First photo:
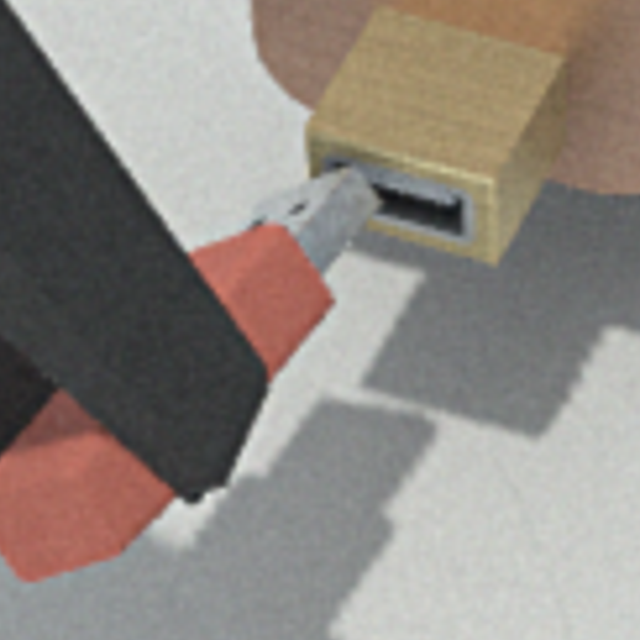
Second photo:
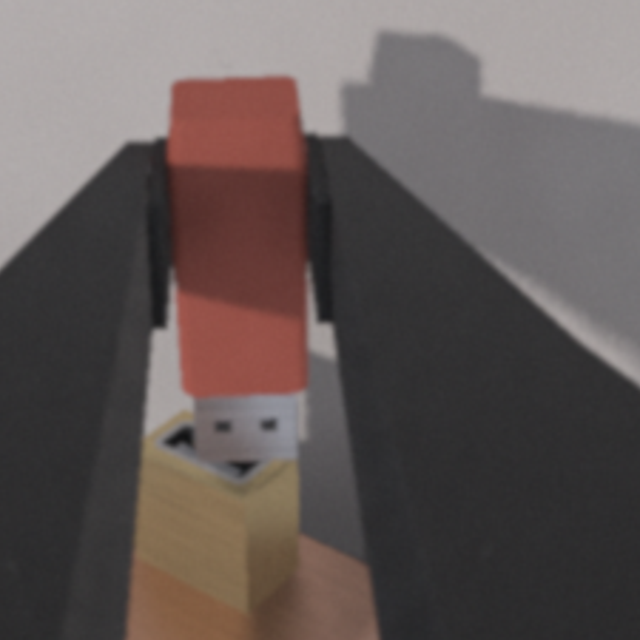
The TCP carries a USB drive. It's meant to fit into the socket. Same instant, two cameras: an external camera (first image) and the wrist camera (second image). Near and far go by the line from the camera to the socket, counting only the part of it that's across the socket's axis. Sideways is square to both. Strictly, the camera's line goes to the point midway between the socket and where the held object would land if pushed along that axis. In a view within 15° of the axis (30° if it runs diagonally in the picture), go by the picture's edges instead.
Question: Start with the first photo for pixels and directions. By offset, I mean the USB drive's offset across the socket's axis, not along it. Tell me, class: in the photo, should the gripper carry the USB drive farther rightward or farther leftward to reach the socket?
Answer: It should carry it farther rightward.
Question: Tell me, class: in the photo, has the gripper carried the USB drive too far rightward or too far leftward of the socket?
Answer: It has carried it too far leftward.
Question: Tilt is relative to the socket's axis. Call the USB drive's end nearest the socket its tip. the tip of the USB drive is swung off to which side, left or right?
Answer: right
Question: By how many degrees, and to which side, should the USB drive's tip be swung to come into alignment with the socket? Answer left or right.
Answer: 6 degrees, left
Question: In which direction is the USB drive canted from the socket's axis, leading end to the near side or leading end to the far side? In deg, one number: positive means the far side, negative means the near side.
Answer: 4
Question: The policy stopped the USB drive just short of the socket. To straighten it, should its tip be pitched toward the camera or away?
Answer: Its tip should be pitched toward the camera.
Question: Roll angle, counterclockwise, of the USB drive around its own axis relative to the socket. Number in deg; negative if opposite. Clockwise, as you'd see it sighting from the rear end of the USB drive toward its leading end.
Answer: 39
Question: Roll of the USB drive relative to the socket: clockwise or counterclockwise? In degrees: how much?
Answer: counterclockwise, 39 deg
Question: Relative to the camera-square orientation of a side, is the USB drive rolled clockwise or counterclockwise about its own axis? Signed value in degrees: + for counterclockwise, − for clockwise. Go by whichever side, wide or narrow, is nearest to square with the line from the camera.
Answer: -21
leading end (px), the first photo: (322, 200)
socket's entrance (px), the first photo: (398, 199)
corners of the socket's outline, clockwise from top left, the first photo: (332, 160), (464, 197), (465, 237), (334, 200)
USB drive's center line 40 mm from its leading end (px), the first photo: (93, 471)
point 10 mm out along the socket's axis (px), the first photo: (353, 275)
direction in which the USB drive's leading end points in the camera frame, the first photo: [0.43, -0.61, 0.67]
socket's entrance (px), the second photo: (212, 451)
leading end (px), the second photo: (247, 448)
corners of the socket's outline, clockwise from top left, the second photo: (159, 443), (186, 423), (265, 458), (240, 479)
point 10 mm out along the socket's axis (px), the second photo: (209, 381)
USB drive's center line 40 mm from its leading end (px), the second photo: (236, 163)
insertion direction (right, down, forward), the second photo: [0.03, 0.92, 0.40]
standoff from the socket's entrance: 3.1 mm
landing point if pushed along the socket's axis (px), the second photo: (247, 470)
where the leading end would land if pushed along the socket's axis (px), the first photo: (336, 177)
